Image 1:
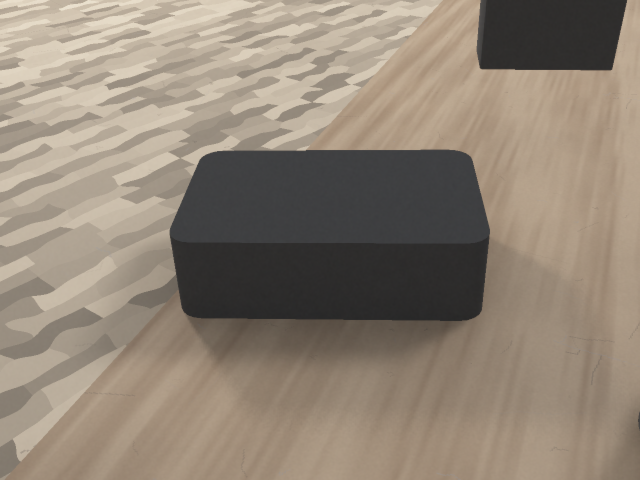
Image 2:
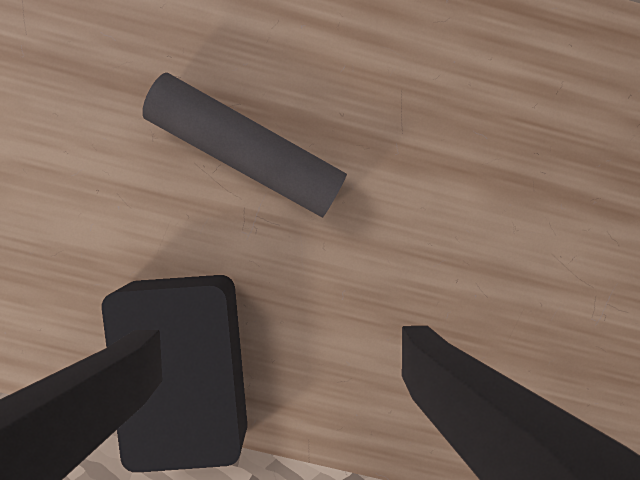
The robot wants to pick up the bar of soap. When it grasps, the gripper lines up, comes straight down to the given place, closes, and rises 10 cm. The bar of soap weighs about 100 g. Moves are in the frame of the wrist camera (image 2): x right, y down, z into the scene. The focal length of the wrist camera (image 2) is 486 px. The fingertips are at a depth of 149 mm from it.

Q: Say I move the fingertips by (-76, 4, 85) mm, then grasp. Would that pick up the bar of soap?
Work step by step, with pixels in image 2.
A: Open fingertips: (61, 321) and (215, 319)
Their height above the table: 15 mm
Way in: a finger hits the bar of soap at (211, 342).
Answer: No

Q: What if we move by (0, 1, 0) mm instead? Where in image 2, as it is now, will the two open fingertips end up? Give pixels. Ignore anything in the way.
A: (162, 357) and (403, 353)

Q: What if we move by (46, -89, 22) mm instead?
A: (313, 87) and (522, 85)
